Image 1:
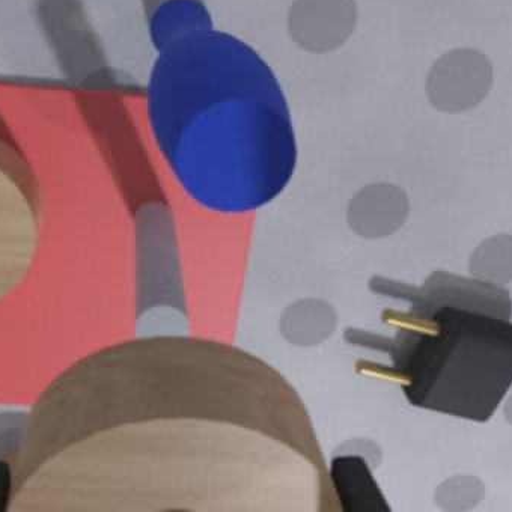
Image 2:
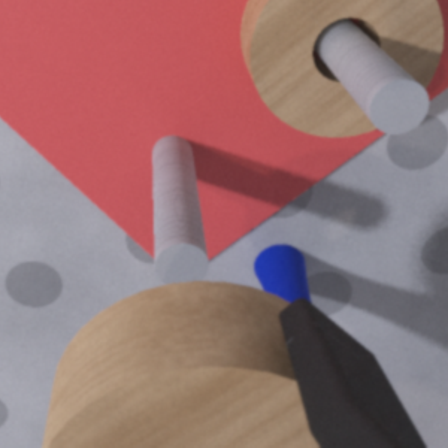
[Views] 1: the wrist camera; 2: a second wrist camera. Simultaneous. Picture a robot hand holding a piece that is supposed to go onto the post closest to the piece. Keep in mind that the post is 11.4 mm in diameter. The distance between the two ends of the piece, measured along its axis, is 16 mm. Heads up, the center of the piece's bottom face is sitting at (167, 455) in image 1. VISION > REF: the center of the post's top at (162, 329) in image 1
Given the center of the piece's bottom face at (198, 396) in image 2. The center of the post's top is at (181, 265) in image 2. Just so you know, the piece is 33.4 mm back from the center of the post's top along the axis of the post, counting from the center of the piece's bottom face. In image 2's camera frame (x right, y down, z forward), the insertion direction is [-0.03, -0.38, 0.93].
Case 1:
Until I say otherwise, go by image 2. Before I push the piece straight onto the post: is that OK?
Yes. It's lined up and straight, so guide it straight on.
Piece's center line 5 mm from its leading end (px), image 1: (169, 482)
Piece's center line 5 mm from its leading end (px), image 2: (200, 423)
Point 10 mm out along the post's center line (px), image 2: (184, 298)
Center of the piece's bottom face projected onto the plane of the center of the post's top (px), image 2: (185, 265)
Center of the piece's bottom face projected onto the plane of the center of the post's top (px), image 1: (158, 327)
